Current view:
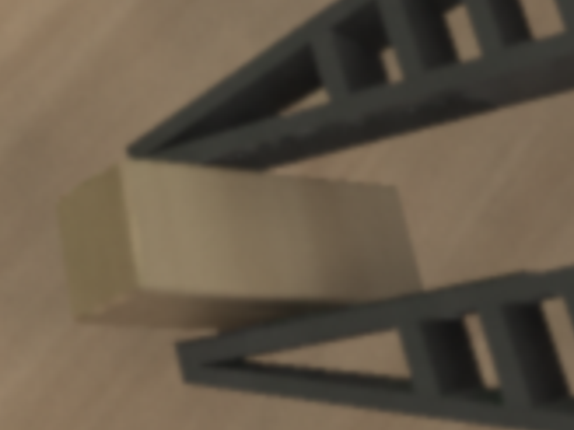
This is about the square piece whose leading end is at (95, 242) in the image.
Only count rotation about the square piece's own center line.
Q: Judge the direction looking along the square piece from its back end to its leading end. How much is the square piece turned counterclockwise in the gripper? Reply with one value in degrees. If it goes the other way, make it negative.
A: -6
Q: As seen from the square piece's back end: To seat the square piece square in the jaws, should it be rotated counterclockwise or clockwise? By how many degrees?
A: Counterclockwise, 6°
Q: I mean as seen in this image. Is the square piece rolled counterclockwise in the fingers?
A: Yes
